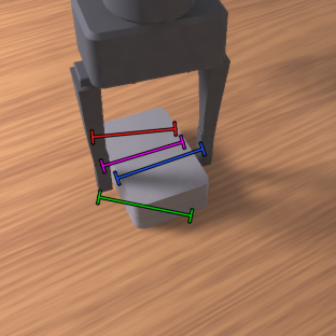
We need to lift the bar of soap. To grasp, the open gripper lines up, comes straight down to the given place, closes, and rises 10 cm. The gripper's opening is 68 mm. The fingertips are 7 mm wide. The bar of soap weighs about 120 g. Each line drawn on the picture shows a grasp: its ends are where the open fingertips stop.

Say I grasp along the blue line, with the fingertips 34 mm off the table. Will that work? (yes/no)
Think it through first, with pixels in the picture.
Open fingertips: [117, 178] and [202, 149]
Way in: clear.
Between the pads: nothing. They close 7 mm short of it.
Answer: no
